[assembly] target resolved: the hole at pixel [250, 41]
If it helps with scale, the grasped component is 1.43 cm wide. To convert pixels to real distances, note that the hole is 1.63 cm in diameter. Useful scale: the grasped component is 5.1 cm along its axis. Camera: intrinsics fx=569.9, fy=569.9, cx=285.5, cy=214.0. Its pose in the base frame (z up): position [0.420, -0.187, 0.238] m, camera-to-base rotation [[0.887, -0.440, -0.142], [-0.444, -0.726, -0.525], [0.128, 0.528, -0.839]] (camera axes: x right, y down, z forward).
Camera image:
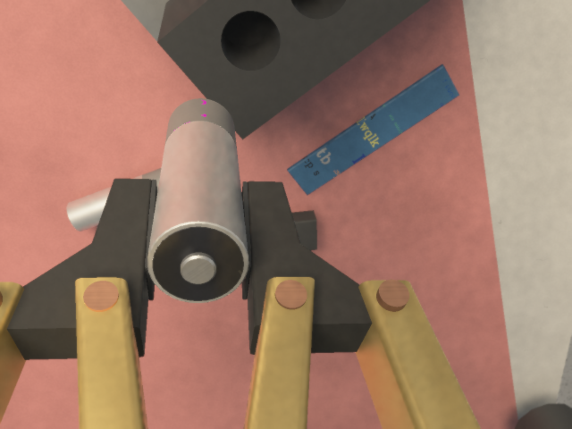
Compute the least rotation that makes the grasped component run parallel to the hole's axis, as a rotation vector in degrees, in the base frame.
[1, 0, 0]
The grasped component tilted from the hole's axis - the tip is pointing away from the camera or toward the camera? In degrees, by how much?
1.1 degrees away
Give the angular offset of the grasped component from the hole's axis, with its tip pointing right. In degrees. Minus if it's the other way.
0.5
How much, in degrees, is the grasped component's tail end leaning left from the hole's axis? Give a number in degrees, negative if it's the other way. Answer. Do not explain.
0.5
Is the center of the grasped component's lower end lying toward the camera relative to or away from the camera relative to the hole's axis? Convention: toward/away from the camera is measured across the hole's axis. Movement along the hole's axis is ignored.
Away
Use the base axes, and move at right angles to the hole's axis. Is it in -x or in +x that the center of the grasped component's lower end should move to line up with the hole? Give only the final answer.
+x
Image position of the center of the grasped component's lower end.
(201, 129)
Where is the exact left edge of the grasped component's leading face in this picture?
(168, 133)
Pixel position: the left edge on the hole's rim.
(221, 44)
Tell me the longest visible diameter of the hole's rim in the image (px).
60
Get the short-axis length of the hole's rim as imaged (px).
59
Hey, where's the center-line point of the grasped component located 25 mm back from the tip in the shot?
(200, 183)
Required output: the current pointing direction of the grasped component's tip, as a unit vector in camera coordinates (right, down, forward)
[-0.12, -0.51, 0.85]
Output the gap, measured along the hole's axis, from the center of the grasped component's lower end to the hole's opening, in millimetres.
41.6
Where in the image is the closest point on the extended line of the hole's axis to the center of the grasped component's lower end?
(265, 95)
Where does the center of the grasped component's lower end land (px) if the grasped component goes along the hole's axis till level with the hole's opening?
(201, 69)
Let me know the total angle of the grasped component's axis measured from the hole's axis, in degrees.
1.2
